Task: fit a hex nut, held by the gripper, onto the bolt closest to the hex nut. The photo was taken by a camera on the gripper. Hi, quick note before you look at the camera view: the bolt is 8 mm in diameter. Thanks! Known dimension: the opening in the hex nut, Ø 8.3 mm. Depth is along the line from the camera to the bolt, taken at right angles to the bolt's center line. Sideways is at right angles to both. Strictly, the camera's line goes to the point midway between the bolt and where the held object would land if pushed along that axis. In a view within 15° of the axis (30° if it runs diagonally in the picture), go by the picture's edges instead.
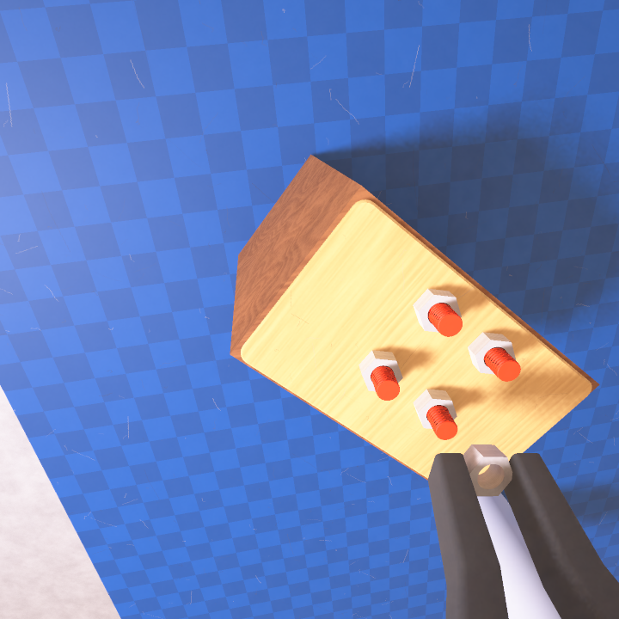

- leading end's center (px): (478, 462)
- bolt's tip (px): (446, 431)
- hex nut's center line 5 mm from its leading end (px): (487, 473)
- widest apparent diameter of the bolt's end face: 23 px
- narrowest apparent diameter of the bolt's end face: 18 px
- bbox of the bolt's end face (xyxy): [435, 422, 457, 440]
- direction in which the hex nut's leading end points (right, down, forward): [-0.14, -0.23, 0.96]
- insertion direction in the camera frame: [-0.03, -0.36, 0.93]
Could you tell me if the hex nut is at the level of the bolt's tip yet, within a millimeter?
no
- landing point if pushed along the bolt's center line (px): (457, 428)
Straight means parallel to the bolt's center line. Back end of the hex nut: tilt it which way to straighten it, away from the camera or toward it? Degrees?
Away from the camera, 3°
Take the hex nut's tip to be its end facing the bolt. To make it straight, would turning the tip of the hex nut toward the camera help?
Yes
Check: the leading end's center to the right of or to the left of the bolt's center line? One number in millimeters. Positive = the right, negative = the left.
3.7
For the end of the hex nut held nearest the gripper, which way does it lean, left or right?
right
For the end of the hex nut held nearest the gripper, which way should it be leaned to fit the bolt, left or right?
left
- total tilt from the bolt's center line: 10°
